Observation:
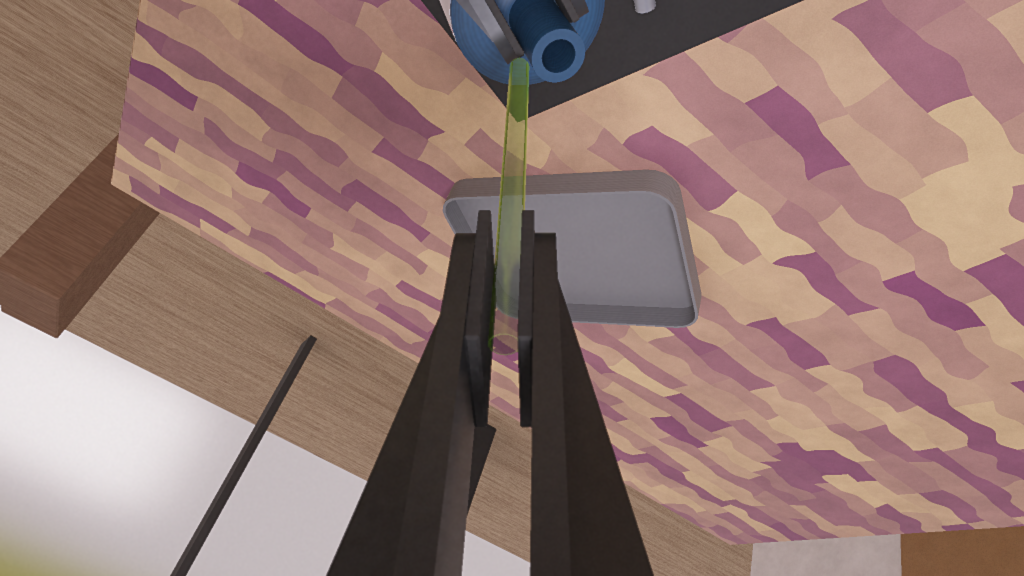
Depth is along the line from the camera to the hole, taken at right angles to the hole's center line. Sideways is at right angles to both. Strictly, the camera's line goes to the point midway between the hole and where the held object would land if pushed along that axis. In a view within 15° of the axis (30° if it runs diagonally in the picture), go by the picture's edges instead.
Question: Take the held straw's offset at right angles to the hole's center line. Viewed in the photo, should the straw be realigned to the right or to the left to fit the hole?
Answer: Right
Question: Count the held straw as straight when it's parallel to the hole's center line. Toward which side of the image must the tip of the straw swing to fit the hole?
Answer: Left
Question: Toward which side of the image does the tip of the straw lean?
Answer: Right
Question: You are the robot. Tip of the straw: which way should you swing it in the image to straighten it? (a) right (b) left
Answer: b
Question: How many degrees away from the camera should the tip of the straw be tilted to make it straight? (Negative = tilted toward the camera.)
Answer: -8°
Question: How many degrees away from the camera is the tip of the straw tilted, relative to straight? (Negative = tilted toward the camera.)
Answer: 8°
